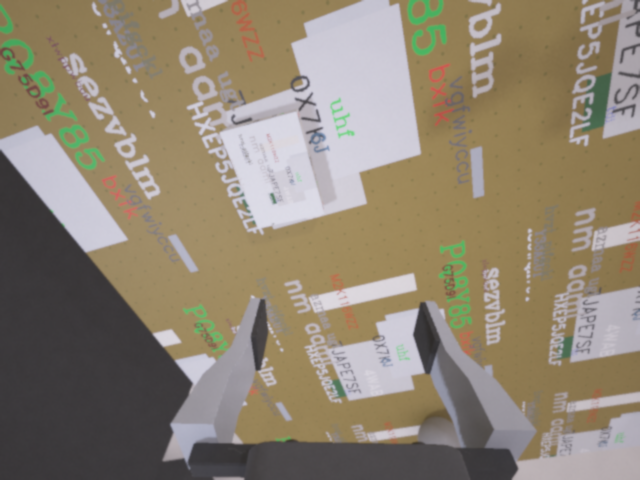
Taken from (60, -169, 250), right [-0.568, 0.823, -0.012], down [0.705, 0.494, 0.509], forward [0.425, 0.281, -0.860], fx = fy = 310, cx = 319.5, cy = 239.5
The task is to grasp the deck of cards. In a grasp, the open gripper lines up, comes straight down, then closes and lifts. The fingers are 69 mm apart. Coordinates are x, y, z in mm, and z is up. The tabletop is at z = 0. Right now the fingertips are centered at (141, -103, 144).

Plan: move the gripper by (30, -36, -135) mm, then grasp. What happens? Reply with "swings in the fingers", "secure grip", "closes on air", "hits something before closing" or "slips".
hits something before closing

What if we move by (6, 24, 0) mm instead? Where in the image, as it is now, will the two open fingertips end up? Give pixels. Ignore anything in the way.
(302, 343) and (442, 346)

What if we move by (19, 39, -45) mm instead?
(315, 308) and (421, 310)

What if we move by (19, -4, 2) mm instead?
(240, 338) and (383, 341)

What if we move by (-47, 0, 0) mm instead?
(324, 245) and (497, 248)

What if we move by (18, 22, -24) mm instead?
(291, 320) and (411, 323)

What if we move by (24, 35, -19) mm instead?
(304, 343) and (422, 345)

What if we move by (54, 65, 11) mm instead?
(317, 435) and (439, 437)

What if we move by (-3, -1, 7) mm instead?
(265, 323) and (423, 325)
